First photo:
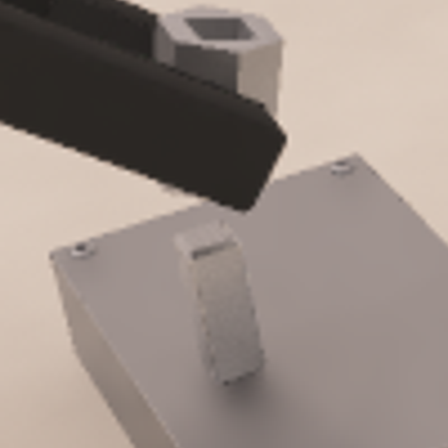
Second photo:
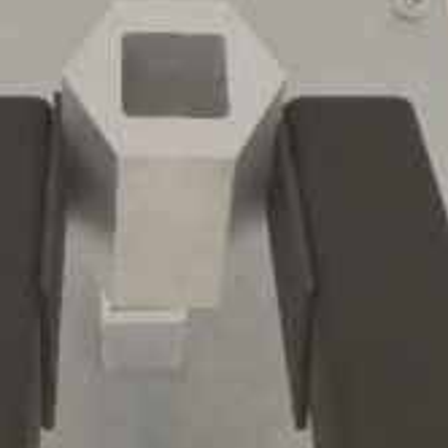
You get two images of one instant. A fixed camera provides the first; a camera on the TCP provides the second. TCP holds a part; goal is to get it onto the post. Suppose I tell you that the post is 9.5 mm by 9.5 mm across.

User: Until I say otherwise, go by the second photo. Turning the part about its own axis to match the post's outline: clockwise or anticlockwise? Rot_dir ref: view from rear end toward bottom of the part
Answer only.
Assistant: anticlockwise
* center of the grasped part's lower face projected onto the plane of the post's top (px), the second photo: (160, 259)
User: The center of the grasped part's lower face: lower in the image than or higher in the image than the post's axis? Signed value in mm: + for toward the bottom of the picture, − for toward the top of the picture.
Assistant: -2.0
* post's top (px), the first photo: (205, 235)
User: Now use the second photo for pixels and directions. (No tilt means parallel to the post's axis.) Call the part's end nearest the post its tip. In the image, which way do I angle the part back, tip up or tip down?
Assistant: Tip up
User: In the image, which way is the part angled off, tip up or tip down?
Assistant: Tip down
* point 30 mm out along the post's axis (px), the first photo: (171, 80)
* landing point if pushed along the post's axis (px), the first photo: (220, 237)
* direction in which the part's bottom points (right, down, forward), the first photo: [-0.17, 0.89, 0.43]
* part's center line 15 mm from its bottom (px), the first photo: (214, 95)
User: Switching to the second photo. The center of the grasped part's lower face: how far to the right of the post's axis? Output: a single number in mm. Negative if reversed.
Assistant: 2.0
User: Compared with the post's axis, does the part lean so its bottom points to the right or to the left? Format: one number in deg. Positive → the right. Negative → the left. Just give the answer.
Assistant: -1
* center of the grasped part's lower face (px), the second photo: (163, 229)
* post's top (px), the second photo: (142, 277)
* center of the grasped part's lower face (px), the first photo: (207, 177)
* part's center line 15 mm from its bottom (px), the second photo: (169, 148)
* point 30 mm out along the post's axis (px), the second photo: (145, 195)
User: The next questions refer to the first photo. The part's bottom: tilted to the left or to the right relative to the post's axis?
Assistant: left
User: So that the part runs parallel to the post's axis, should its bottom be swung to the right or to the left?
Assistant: right
